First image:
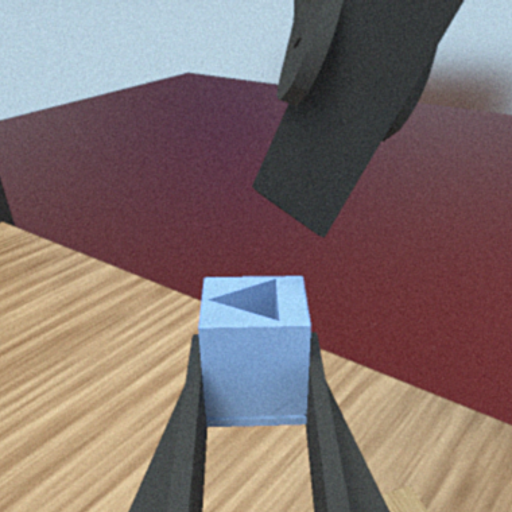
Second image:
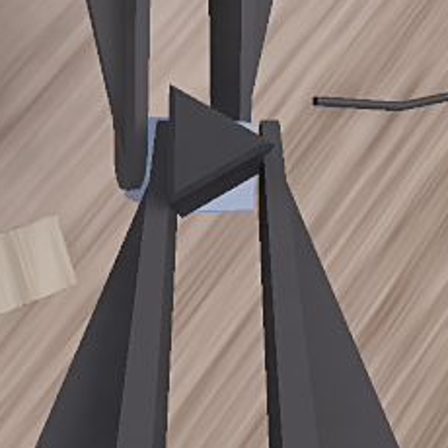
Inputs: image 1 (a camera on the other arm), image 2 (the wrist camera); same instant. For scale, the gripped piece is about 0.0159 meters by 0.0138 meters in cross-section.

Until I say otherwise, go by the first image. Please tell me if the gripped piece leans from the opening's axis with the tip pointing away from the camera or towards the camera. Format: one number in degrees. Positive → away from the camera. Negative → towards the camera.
+11
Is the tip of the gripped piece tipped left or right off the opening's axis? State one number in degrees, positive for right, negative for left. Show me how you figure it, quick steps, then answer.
Tip at (297, 207)
30 mm back along its center line: (380, 48)
If it were straight, that would be at (302, 22)
The difference has a component of 75.9 px right
At about 6.65 px/mm, that's 75.9 / 6.65 = 11.4 mm
Its back end leans asin(11.4 / 30) = 22° that way, so its tip points left
=> -22
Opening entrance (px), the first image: (254, 299)
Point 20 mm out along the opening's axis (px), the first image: (252, 205)
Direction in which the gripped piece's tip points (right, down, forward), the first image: [-0.39, 0.65, 0.65]
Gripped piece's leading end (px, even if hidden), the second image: (208, 174)
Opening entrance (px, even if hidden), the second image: (209, 167)
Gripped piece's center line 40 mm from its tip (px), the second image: (204, 147)
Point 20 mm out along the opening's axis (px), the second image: (248, 178)
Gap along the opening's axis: 20.0 mm
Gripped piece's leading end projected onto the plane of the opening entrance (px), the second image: (172, 163)
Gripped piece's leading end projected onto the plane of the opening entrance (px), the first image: (294, 300)
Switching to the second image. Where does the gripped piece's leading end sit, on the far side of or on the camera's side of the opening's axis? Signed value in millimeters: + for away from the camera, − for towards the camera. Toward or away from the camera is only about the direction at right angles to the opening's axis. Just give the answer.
-8.1
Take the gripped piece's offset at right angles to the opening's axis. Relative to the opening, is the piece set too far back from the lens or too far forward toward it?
Too far forward toward the lens, 8.1 mm.
